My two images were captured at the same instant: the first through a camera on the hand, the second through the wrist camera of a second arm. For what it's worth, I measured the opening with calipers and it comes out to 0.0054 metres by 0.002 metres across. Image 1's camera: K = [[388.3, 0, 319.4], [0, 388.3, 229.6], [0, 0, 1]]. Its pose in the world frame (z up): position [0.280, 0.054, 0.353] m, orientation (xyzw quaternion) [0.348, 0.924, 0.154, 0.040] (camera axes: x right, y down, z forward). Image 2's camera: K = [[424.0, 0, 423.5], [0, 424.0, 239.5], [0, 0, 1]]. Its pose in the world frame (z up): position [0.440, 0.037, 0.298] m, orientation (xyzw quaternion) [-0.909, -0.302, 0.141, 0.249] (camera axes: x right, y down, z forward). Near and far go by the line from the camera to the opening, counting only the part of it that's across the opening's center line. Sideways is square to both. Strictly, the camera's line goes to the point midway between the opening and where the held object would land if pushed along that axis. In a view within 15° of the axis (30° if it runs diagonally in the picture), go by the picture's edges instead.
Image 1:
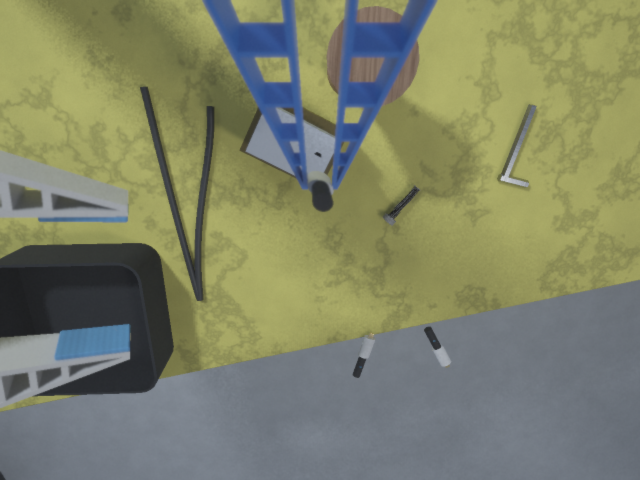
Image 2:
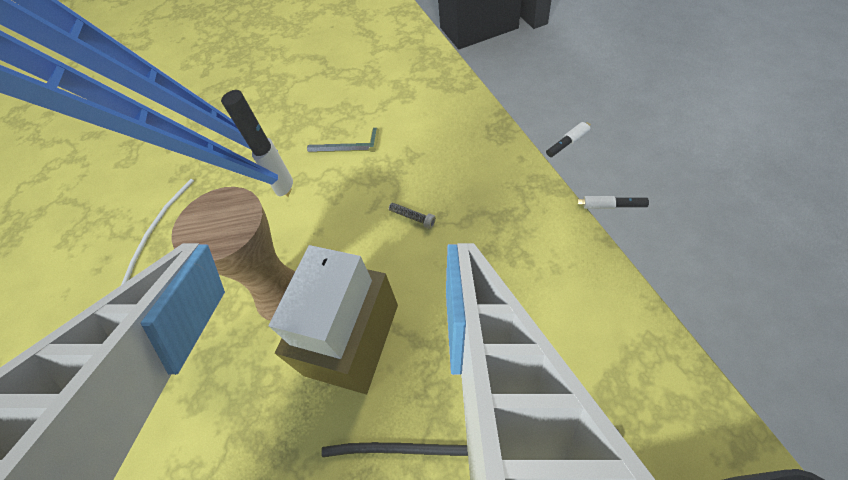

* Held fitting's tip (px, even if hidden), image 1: [318, 177]
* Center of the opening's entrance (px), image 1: [318, 154]
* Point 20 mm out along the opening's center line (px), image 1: [319, 158]
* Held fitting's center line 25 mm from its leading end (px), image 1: [320, 186]
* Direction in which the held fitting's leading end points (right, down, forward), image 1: [-0.03, -0.31, 0.95]
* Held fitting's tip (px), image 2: [288, 193]
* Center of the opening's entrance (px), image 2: [324, 261]
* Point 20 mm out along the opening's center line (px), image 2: [313, 244]
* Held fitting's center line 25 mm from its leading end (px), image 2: [266, 155]
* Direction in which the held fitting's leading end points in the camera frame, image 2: [0.11, 0.54, 0.84]
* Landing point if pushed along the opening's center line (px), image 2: [330, 263]
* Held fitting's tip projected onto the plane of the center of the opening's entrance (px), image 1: [315, 159]
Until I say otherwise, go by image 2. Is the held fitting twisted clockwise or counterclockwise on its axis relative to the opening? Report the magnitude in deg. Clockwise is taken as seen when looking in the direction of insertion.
Can't tell exactly from this view: probably between 11 deg clockwise and 21 deg counterclockwise. I'd look again from closer, or from another side.
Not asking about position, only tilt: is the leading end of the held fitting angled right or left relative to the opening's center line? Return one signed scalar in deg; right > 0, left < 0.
0
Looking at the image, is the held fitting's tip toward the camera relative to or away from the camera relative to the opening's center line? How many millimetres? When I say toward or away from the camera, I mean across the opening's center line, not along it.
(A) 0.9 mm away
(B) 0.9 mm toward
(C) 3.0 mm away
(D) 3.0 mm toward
D
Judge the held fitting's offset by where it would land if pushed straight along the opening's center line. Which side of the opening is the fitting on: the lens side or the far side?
the lens side
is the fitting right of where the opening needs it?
yes
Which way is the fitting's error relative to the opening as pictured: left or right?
Right
